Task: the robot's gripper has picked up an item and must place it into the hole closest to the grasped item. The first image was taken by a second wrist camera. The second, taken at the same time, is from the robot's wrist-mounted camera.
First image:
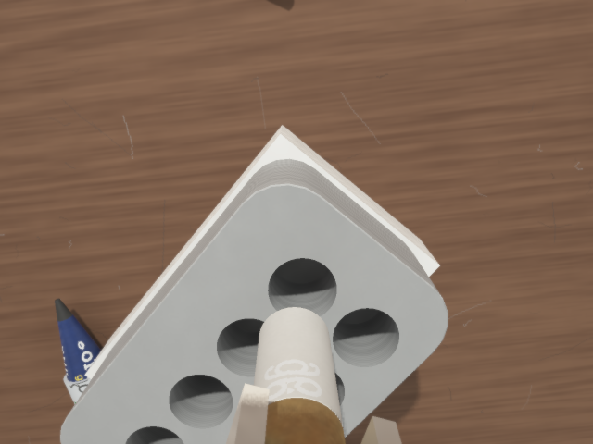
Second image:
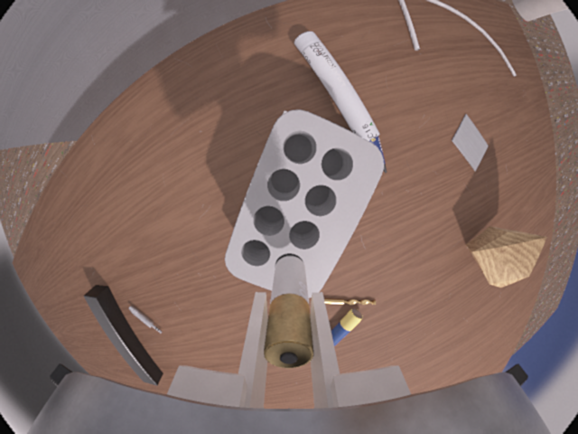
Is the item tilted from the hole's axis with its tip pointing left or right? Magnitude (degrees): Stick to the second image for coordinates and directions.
1° right

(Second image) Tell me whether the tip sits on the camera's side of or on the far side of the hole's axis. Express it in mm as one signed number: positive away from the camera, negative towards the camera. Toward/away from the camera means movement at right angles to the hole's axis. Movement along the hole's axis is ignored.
-5.3

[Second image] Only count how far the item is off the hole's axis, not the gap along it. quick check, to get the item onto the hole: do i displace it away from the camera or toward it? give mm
away from the camera, 5.3 mm

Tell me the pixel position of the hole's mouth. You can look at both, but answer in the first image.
(302, 290)

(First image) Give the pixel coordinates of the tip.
(294, 337)

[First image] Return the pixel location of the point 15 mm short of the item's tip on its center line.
(295, 382)

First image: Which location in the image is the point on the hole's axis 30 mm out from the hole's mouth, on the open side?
(305, 367)

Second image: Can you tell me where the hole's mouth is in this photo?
(289, 266)

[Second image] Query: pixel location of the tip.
(290, 269)

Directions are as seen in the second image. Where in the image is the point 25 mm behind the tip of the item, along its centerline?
(289, 302)

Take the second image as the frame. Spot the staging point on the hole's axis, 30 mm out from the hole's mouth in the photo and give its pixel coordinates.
(289, 301)

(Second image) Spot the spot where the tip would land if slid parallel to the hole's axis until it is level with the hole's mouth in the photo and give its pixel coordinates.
(290, 257)

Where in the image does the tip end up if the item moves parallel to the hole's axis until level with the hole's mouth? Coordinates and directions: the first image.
(294, 310)

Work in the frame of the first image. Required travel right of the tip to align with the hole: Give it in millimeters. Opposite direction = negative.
2.0

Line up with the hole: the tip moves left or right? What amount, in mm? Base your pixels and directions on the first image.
2.0 mm right
